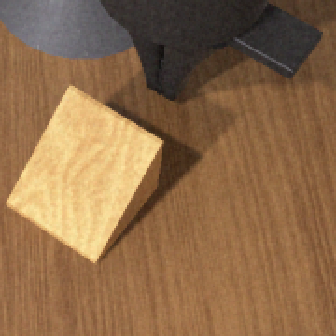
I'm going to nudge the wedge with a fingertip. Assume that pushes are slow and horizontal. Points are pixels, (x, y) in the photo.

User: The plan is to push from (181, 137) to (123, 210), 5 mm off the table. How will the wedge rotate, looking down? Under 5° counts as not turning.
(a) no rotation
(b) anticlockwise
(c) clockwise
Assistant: c
